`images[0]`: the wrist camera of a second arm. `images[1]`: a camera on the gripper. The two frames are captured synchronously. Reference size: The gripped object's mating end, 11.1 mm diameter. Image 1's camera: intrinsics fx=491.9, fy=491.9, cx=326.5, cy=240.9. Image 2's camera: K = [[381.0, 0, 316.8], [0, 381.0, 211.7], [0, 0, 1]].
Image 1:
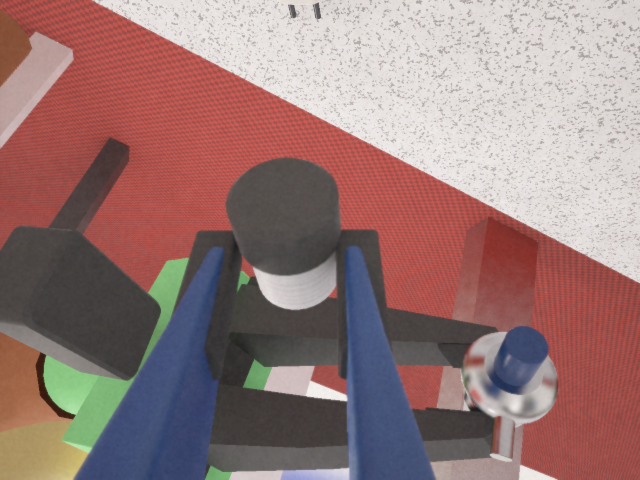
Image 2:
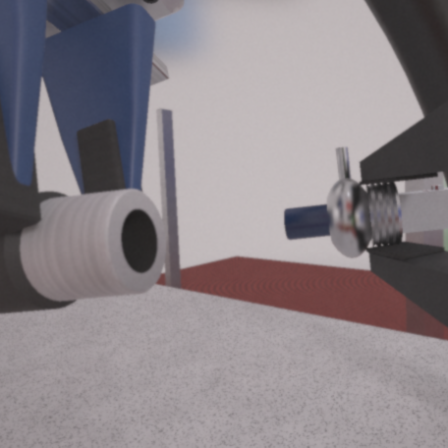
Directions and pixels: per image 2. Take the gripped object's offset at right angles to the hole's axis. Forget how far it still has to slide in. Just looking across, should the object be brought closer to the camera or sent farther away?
closer
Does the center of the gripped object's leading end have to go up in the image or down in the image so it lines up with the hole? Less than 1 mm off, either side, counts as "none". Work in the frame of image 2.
none
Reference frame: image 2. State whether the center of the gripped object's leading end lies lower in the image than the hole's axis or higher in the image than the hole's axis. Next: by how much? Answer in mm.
higher, 0.3 mm
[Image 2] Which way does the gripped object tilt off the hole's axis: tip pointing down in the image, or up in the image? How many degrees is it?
0°
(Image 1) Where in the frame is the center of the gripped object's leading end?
(526, 344)
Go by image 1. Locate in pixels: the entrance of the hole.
(298, 274)
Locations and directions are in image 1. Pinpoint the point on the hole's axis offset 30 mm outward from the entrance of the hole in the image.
(310, 328)
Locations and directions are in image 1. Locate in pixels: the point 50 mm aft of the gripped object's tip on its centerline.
(490, 408)
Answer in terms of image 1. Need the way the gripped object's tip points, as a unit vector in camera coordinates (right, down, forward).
[-0.07, -0.60, -0.79]
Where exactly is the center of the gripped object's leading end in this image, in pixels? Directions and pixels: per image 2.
(286, 224)
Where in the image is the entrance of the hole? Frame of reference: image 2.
(140, 240)
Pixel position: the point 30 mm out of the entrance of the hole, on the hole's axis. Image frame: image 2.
(292, 225)
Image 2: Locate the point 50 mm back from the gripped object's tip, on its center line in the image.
(434, 208)
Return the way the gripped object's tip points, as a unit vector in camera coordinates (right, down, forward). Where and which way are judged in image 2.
[-0.99, 0.11, 0.09]
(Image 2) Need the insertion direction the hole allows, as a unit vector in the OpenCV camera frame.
[-0.99, 0.10, 0.10]
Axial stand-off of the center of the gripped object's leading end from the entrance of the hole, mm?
18.2 mm
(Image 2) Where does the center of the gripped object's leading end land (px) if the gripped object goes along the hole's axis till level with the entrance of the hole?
(235, 229)
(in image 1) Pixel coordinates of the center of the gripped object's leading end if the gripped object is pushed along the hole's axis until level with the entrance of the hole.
(546, 310)
